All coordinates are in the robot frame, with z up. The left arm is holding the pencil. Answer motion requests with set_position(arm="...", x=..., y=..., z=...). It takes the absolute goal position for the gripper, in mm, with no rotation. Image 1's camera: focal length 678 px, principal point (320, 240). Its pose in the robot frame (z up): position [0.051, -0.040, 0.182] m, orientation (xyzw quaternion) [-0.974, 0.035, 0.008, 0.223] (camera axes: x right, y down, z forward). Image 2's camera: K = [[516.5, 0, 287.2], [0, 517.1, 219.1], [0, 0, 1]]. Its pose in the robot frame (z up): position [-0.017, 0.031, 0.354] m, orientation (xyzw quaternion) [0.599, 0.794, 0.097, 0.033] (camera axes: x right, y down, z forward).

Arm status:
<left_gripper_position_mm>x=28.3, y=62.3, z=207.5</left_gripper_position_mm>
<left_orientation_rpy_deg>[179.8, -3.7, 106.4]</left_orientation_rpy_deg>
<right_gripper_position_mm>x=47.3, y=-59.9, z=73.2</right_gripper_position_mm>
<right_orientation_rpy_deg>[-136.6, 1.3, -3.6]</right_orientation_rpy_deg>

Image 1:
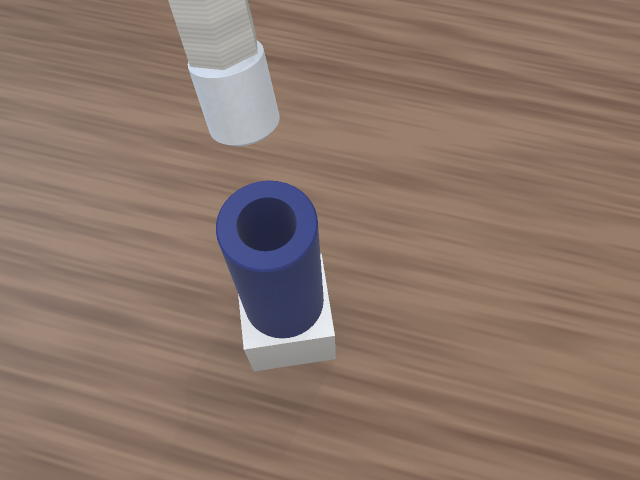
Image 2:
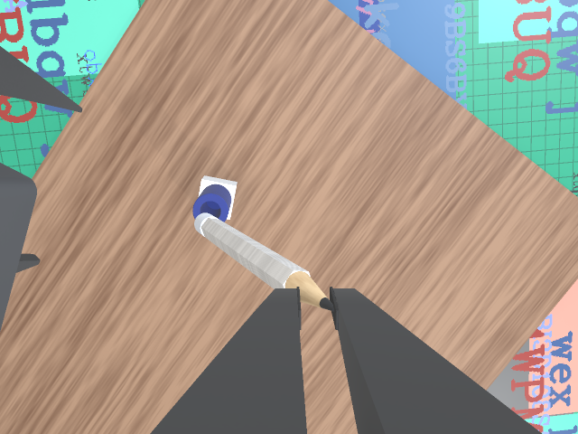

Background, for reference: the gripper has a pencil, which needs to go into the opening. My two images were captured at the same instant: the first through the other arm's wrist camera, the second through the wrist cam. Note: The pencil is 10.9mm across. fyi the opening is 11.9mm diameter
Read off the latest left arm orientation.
[179.8, -3.7, 106.4]
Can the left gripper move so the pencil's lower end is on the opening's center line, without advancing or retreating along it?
set_position(arm="left", x=28.1, y=62.6, z=207.5)
